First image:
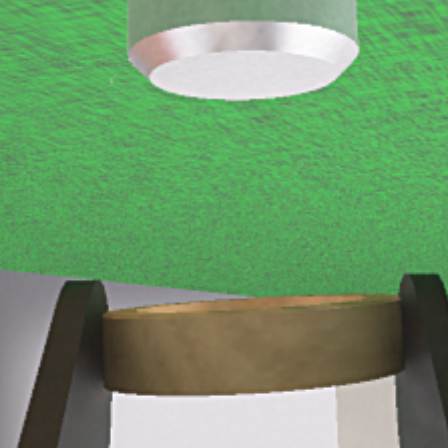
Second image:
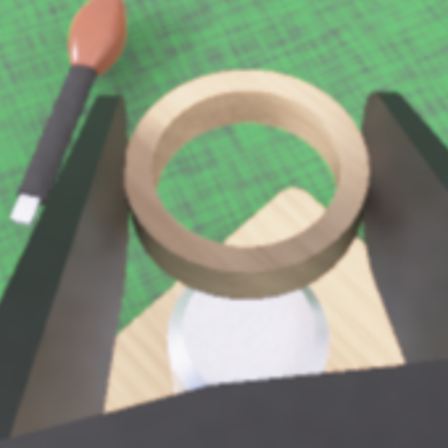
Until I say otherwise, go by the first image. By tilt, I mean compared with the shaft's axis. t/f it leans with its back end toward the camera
false

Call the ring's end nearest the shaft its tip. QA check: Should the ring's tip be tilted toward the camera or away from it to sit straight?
The tip should be tilted 6° away from the camera.

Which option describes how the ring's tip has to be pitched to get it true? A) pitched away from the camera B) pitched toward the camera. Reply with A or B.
A

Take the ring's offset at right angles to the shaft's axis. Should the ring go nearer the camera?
Yes

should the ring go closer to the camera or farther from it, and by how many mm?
closer to the camera, 9 mm

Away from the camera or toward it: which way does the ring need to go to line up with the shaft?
toward
